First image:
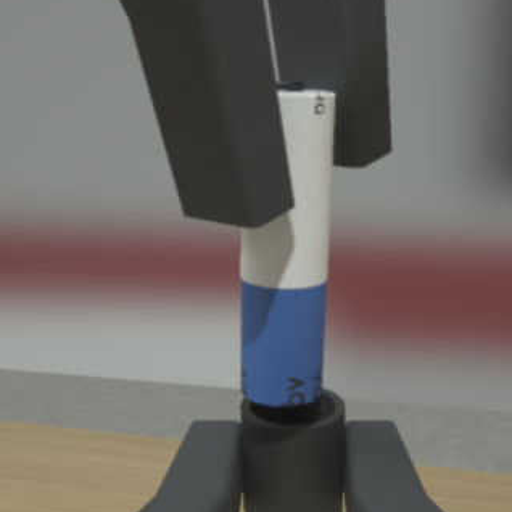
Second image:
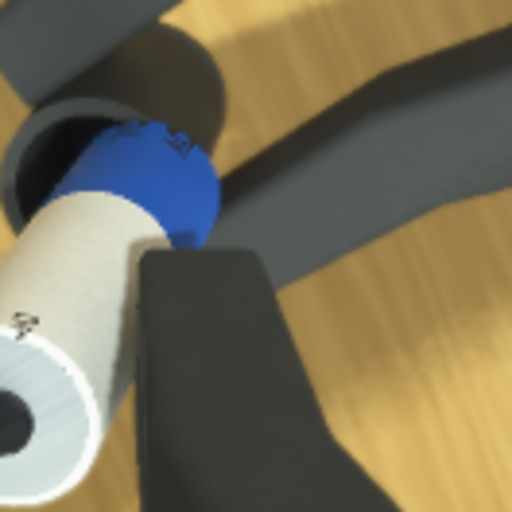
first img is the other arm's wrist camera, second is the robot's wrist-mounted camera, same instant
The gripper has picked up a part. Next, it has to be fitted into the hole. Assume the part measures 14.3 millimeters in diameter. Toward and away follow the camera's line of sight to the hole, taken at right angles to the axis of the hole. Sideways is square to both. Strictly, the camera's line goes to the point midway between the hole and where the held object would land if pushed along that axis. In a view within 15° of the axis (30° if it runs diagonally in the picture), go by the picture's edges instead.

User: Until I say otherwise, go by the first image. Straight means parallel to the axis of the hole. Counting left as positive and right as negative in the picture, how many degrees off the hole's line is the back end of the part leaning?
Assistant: -1.8°

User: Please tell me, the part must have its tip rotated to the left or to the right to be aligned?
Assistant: To the right.

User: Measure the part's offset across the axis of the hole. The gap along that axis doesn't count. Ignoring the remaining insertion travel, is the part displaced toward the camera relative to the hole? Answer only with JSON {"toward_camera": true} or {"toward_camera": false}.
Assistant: {"toward_camera": true}

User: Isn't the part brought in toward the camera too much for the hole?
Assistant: Yes

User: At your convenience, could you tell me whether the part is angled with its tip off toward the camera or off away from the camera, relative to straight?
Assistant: Toward

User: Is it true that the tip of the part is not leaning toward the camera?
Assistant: No

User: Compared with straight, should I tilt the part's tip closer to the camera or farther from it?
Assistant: Farther from the camera.

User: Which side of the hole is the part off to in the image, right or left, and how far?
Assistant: Left, 2.0 mm

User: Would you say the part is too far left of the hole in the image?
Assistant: Yes

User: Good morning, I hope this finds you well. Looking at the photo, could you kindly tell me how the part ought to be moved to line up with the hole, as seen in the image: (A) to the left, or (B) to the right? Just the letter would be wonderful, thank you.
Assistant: B
